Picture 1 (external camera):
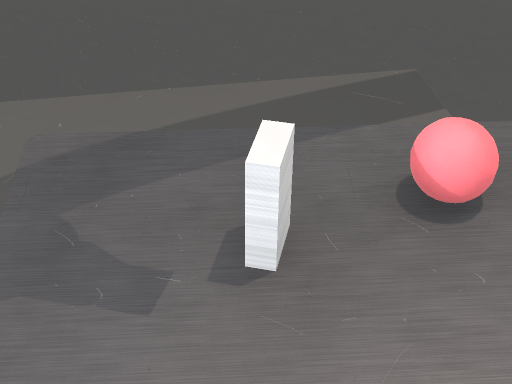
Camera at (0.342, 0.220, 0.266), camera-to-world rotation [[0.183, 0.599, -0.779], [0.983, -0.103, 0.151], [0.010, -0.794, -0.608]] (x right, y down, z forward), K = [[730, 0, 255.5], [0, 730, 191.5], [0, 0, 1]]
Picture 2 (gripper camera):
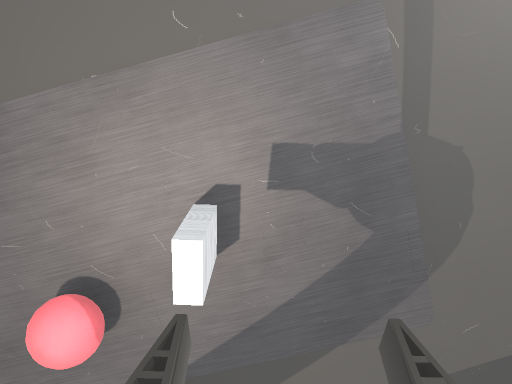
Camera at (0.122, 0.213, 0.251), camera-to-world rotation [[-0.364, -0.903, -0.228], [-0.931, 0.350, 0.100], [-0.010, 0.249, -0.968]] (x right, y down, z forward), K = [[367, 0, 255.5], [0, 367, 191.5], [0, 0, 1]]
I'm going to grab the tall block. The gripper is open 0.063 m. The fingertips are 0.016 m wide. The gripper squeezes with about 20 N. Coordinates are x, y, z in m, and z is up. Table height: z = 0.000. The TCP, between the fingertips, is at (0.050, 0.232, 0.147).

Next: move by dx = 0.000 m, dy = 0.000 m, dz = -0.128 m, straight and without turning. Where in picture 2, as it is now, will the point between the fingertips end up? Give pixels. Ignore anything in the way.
(272, 212)

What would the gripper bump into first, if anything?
The tall block

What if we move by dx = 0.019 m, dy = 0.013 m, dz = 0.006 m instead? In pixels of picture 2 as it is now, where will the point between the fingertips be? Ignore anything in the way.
(224, 305)

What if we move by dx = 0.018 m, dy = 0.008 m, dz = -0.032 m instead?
(245, 252)
